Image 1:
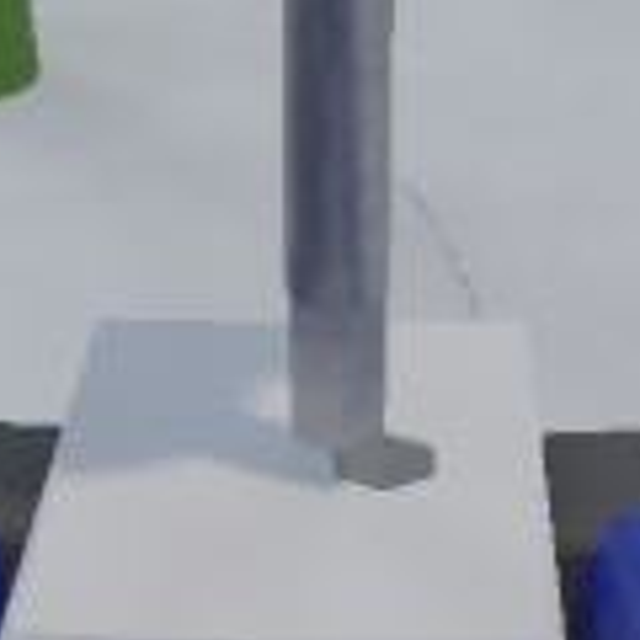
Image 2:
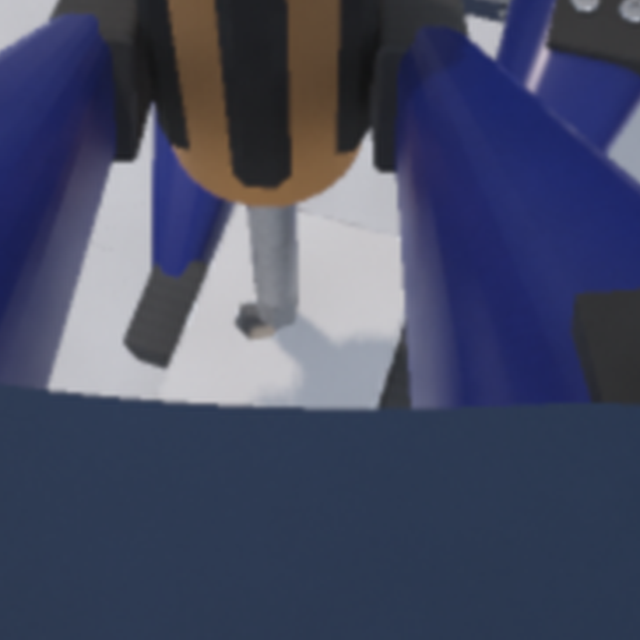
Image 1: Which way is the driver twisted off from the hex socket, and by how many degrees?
Counterclockwise, 9°
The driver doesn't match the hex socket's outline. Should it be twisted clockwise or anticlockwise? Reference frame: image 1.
clockwise
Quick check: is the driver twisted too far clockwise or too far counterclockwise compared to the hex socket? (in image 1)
counterclockwise
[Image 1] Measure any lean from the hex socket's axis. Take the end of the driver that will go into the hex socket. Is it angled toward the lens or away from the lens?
Away from the lens
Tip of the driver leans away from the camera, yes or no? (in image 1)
Yes
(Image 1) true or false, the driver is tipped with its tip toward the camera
false
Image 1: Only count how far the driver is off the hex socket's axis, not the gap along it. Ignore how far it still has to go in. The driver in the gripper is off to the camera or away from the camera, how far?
To the camera, 1 mm.
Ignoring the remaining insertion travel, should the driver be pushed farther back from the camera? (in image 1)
Yes.
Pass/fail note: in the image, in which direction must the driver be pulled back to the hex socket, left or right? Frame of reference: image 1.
Right
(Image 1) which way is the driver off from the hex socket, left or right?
left
